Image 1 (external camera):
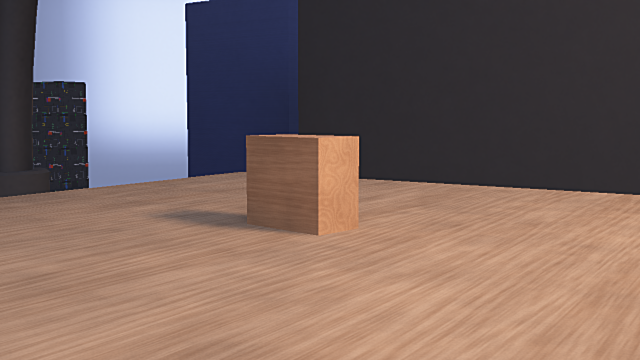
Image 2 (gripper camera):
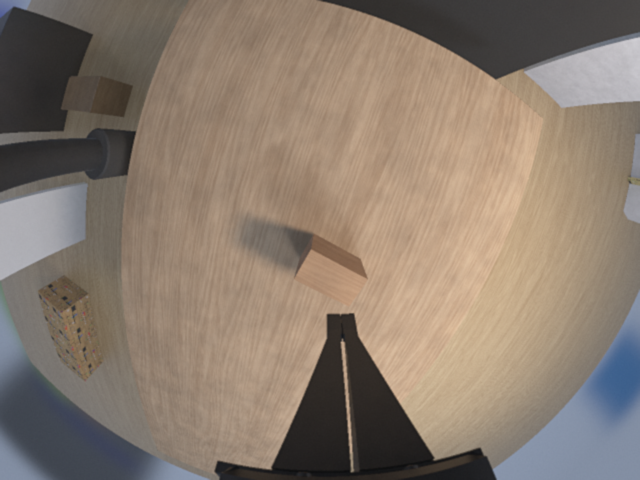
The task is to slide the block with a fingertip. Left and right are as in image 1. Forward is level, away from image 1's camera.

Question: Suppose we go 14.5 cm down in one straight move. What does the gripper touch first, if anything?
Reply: The block
